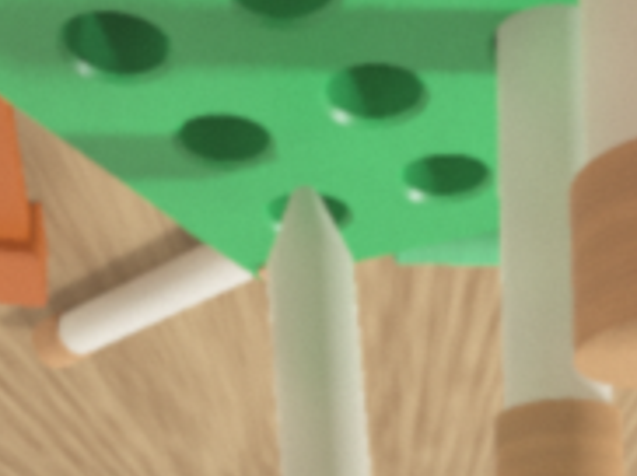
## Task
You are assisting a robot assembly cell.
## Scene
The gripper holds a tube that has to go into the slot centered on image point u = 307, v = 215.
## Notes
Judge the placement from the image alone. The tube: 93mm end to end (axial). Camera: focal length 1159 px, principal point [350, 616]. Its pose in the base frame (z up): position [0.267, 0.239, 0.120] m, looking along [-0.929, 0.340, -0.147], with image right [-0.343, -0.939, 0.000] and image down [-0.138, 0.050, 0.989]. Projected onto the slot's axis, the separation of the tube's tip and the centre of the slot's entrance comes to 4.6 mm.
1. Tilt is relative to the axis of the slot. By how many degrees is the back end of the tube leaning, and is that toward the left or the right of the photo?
4°, toward the right.

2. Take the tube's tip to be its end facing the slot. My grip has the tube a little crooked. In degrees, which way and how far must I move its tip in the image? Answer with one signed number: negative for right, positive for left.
-4°

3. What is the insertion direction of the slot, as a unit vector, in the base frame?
[0.00, 0.00, -1.00]

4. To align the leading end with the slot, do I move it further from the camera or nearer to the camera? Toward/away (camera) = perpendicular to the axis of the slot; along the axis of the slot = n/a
further

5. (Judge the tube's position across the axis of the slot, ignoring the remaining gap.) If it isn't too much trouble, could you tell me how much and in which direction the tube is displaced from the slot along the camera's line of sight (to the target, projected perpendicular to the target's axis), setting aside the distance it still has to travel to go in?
15 mm toward the camera

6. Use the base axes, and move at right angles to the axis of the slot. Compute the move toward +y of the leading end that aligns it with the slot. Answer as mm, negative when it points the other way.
5

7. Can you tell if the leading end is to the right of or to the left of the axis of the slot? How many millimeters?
0 mm

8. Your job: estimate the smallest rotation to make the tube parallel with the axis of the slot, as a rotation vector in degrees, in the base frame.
[-4, 2, 0]
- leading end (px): [304, 191]
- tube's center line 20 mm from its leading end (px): [315, 345]
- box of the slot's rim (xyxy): [267, 195, 347, 234]
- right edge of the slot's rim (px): [347, 216]
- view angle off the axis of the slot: 63 degrees
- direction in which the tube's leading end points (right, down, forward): [-0.08, -0.99, 0.14]
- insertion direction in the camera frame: [0.00, -0.99, 0.15]
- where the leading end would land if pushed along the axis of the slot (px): [304, 156]
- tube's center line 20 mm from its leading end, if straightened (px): [303, 345]
